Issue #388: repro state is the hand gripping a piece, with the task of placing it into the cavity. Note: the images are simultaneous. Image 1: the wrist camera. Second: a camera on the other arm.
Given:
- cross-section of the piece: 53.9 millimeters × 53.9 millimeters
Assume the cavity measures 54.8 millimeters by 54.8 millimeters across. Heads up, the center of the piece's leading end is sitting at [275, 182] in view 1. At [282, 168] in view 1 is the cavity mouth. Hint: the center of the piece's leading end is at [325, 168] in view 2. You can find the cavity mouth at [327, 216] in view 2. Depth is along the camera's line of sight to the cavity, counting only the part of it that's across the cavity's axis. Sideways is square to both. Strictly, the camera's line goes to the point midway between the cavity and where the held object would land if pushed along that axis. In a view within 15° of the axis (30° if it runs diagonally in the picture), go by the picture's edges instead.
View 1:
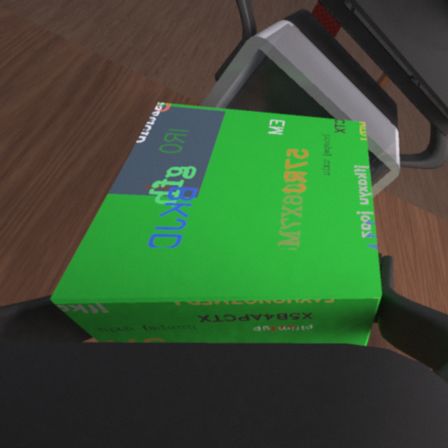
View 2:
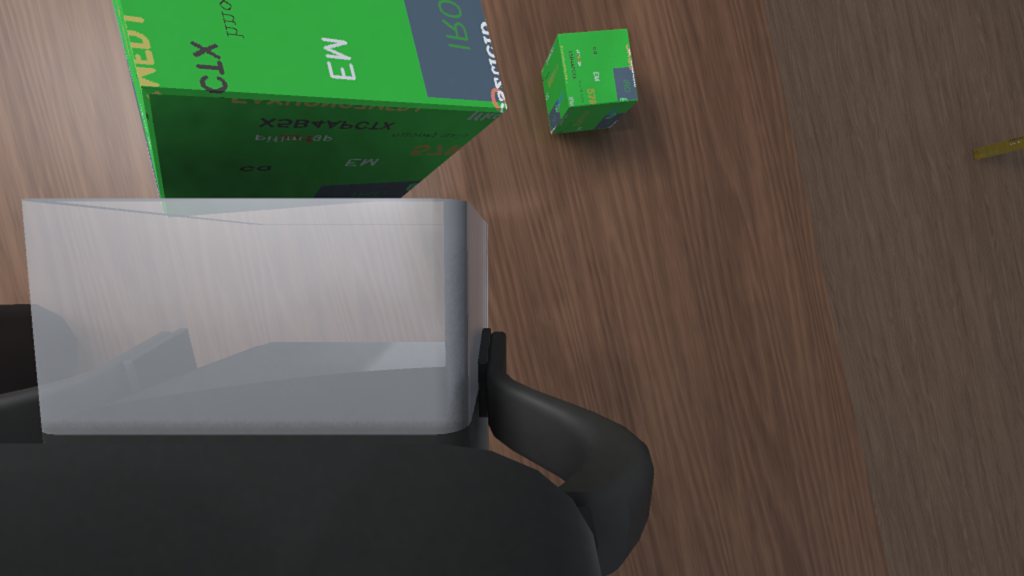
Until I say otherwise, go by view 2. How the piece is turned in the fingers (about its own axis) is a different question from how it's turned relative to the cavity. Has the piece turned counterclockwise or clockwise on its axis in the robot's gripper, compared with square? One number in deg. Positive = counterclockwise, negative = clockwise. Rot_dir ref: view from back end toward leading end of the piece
-11
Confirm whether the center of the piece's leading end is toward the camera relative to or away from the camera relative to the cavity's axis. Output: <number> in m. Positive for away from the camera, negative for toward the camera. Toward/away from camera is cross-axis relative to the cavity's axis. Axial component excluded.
0.000
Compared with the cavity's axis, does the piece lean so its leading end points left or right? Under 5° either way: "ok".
right
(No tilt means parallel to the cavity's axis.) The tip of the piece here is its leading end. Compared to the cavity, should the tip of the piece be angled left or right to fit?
Left.
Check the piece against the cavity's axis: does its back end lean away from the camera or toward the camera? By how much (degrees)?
10° away
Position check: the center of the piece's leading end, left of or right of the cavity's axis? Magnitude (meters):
0.000 m
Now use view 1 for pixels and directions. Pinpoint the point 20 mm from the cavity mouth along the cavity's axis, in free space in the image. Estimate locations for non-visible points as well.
[266, 198]
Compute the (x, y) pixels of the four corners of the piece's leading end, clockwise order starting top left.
[162, 103], [362, 122], [348, 233], [206, 229]
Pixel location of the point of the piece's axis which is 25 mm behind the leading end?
[267, 242]
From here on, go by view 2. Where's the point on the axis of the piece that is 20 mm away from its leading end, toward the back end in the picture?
[301, 71]
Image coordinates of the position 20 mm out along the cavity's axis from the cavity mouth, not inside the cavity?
[323, 114]
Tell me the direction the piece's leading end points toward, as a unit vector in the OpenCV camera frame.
[0.24, 0.97, -0.01]
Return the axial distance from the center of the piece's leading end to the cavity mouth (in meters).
0.009
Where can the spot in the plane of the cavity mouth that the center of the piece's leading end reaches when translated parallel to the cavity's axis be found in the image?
[326, 216]
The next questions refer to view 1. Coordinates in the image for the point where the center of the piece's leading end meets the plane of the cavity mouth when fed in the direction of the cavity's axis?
[282, 168]
